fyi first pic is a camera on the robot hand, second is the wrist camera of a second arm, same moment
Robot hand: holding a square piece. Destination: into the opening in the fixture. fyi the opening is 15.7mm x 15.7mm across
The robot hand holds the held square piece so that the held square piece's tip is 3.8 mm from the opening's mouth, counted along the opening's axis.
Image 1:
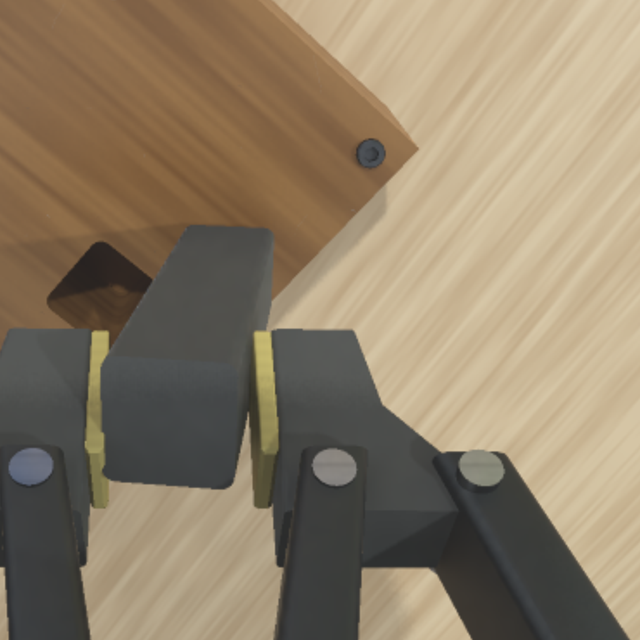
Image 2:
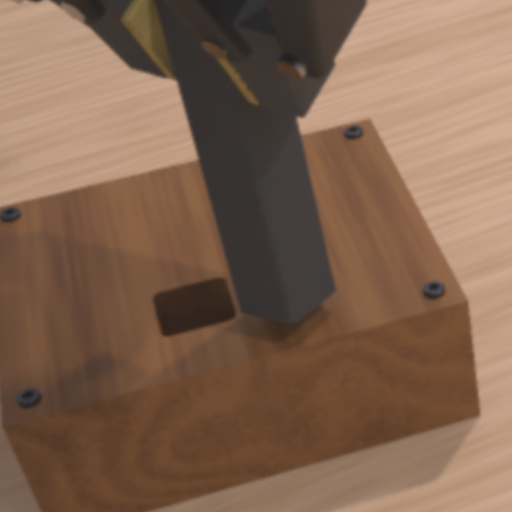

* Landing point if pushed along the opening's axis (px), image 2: (291, 314)
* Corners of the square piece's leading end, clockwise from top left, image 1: (184, 224), (274, 228), (270, 315), (182, 311)
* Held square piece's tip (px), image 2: (288, 300)
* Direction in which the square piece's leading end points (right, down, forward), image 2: [0.13, 0.82, 0.55]
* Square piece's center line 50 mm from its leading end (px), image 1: (187, 374)
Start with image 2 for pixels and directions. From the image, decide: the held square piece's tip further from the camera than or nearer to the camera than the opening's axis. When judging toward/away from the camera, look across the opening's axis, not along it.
Nearer
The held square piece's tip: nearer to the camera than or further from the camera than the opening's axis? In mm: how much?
Nearer, 10.6 mm
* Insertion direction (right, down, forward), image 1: [0.02, -0.43, 0.90]
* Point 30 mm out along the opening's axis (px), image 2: (157, 183)
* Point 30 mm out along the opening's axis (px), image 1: (90, 375)
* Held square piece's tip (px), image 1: (227, 270)
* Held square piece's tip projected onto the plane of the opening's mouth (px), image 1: (227, 262)
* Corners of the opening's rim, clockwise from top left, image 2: (150, 294), (224, 275), (238, 318), (161, 339)
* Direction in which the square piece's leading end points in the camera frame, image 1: [0.15, -0.33, 0.93]
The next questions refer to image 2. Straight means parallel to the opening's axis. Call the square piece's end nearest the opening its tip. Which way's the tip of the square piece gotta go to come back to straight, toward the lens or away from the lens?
Away
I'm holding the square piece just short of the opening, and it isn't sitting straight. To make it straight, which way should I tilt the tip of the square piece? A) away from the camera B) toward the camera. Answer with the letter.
A
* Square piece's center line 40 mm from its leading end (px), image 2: (240, 111)
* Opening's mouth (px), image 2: (193, 306)
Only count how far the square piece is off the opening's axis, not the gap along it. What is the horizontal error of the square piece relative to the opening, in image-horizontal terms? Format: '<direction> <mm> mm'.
right 18.6 mm
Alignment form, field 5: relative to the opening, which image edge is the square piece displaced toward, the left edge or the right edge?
Right edge
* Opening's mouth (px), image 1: (106, 298)
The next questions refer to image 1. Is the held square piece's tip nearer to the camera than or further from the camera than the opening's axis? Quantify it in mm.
Nearer, 8.0 mm
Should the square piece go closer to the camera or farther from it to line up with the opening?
Farther
